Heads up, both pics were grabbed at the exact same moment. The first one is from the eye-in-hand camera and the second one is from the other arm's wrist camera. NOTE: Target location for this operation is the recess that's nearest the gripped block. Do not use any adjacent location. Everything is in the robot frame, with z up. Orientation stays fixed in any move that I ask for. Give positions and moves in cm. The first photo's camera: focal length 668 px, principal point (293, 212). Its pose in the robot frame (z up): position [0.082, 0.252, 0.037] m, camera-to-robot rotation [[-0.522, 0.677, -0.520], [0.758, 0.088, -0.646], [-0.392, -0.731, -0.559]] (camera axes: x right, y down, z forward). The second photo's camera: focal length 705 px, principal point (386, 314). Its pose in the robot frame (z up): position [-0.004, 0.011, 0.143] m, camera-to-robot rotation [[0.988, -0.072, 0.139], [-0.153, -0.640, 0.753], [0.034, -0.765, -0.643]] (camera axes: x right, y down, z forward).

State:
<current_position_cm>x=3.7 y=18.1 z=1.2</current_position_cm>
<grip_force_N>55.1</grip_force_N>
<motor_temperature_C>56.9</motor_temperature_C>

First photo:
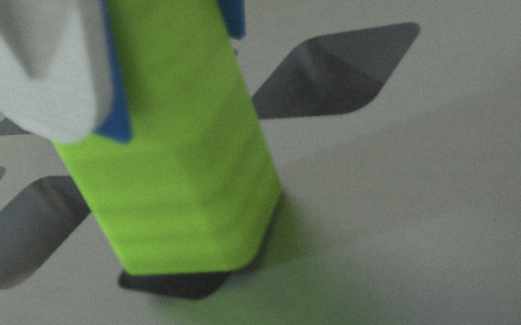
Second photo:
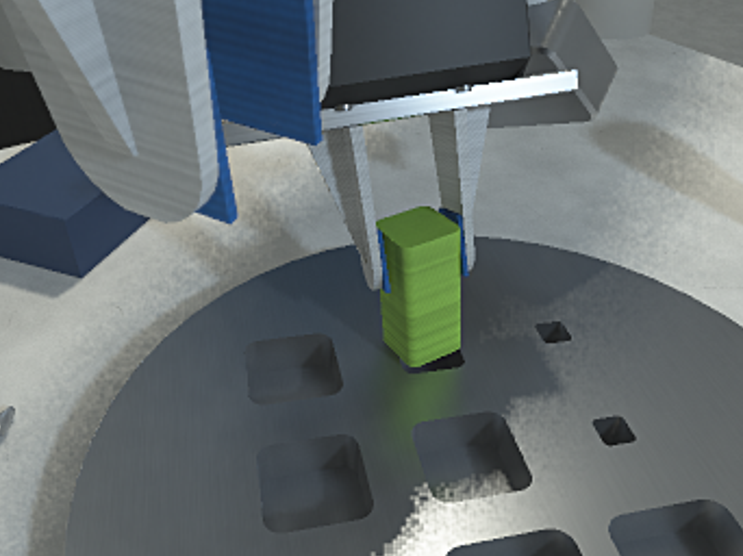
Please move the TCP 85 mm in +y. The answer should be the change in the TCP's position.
x=0.0 y=8.5 z=0.0

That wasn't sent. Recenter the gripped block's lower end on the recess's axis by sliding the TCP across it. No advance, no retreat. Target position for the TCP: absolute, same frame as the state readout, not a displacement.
x=3.9 y=17.9 z=1.2
